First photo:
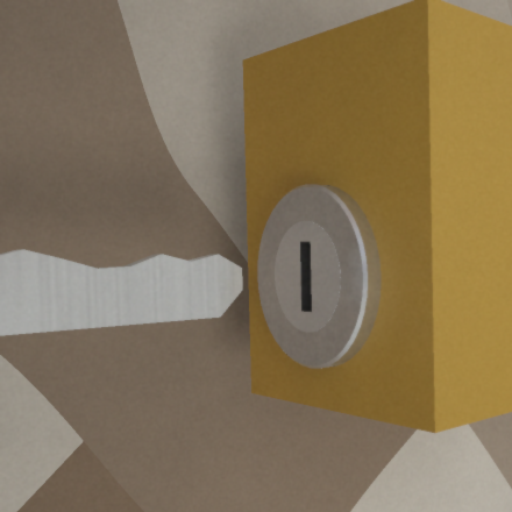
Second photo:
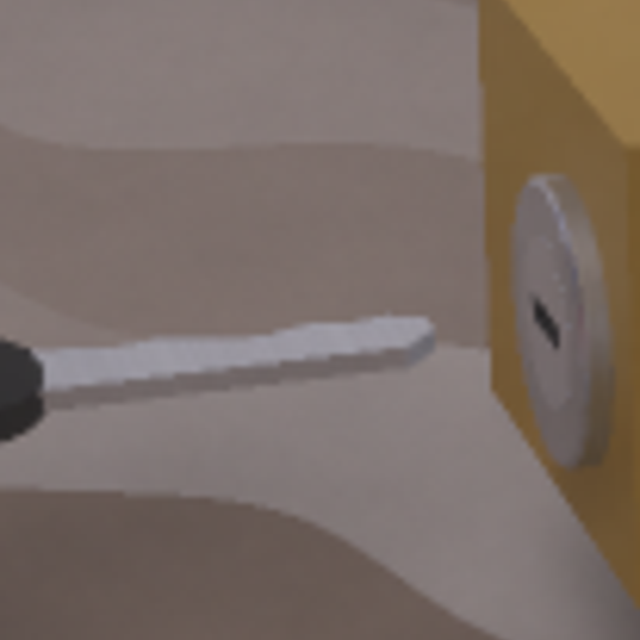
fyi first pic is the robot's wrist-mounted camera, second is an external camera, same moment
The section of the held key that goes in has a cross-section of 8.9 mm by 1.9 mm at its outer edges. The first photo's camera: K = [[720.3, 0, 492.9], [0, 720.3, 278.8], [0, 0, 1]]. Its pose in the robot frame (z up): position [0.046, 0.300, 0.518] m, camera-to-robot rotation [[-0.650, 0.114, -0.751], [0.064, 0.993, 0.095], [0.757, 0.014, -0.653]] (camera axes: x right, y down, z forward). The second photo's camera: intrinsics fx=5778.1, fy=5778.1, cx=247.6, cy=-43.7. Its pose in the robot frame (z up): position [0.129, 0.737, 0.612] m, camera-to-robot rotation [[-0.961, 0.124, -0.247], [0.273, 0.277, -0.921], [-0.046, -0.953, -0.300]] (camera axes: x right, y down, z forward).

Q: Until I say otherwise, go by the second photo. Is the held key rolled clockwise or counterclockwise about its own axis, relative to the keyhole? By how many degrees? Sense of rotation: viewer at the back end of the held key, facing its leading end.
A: 0 degrees
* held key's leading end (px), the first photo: (238, 278)
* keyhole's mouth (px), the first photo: (306, 276)
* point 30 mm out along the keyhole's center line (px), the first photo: (55, 286)
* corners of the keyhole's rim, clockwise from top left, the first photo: (300, 241), (310, 241), (312, 312), (301, 311)
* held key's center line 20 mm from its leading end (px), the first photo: (57, 286)
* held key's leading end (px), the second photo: (430, 334)
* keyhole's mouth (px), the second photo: (546, 323)
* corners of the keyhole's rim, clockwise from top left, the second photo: (532, 290), (560, 329), (561, 356), (533, 317)
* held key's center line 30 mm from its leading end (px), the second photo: (76, 376)
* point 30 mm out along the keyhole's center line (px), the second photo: (194, 364)
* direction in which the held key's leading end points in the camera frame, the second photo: [0.98, -0.10, 0.18]
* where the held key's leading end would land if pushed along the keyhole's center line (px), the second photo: (546, 320)
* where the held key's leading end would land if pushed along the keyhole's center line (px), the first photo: (306, 276)
